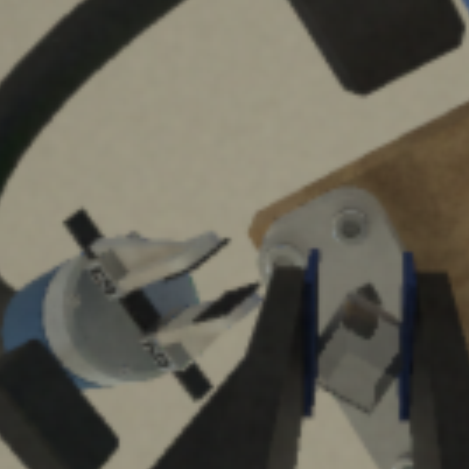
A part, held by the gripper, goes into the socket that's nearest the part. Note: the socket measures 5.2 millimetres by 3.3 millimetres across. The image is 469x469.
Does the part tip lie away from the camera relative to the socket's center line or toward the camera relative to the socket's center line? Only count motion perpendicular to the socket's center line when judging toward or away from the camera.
Toward
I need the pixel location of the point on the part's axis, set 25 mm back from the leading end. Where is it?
(359, 373)
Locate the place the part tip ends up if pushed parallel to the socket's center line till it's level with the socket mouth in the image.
(362, 263)
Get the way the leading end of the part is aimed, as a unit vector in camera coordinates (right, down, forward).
[0.02, -0.32, 0.95]
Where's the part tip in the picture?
(360, 305)
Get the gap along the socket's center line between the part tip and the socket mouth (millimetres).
20.3 mm
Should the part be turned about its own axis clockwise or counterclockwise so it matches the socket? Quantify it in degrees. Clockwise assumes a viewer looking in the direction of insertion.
Unclear from this view: somewhere between 39 deg clockwise and 4 deg clockwise. I'd look again from closer, or from another side.
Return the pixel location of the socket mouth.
(369, 297)
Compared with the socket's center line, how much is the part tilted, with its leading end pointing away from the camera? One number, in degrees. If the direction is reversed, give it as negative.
0
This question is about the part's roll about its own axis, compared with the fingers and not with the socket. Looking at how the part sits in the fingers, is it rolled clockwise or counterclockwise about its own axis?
Clockwise
